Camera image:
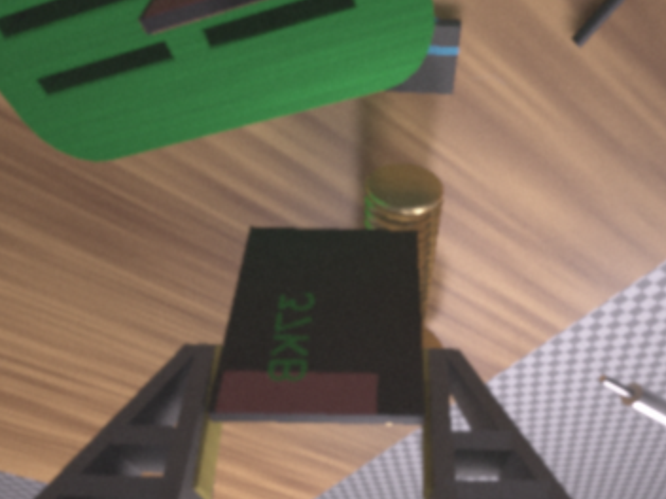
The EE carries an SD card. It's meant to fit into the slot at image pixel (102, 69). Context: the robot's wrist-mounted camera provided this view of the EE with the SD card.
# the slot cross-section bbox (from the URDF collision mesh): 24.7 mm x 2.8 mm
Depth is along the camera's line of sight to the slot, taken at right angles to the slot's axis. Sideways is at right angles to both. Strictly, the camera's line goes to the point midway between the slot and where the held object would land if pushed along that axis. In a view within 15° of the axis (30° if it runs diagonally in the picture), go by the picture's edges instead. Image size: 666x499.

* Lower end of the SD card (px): (334, 233)
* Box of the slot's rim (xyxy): [34, 41, 172, 95]
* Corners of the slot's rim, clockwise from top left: (34, 80), (163, 41), (172, 58), (46, 95)
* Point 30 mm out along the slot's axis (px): (36, 173)
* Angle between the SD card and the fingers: 10°
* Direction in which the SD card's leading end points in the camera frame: [0.00, -0.79, 0.61]
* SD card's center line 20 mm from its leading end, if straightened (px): (324, 337)
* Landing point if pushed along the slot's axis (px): (345, 114)

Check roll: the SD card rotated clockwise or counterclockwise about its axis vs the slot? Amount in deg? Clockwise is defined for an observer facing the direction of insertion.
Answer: 16° clockwise

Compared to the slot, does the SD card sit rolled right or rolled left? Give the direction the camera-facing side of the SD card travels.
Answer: Right
